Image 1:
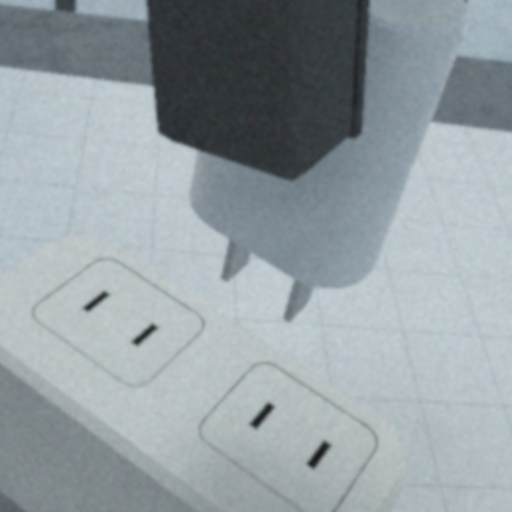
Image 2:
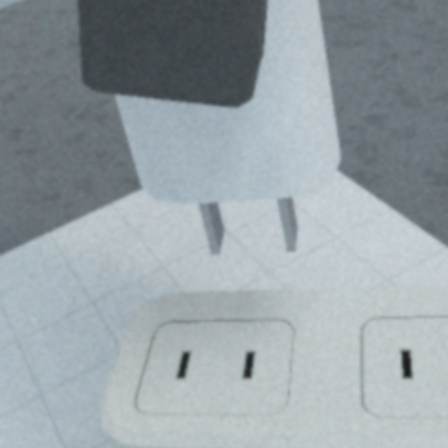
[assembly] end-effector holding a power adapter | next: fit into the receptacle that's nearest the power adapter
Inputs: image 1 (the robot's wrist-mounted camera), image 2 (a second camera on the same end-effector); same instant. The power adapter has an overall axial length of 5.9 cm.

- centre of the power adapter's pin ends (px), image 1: [264, 291]
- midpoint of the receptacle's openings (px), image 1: [290, 434]
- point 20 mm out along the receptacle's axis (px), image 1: [314, 366]
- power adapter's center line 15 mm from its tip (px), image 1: [282, 226]
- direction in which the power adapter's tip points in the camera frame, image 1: [-0.22, 0.77, 0.59]
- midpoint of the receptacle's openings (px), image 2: [216, 364]
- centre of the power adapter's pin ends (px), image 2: [255, 242]
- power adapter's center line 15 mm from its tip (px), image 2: [239, 169]
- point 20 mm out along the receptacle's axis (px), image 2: [194, 285]
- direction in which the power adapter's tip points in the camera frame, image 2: [0.21, 0.86, 0.46]
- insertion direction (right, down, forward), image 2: [0.21, 0.86, 0.46]
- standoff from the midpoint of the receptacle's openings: 29.1 mm
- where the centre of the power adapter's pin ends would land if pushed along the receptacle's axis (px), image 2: [281, 364]
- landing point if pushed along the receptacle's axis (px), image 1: [235, 397]

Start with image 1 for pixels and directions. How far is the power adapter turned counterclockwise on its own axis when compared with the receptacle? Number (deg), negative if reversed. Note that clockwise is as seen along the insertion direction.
0

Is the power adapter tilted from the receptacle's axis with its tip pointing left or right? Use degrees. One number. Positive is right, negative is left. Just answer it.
0

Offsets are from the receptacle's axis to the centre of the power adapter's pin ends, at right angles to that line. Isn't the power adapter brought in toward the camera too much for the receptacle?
No

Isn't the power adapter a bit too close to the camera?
No

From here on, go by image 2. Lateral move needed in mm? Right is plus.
-12.0 mm

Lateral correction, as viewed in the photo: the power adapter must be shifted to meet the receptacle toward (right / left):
Left
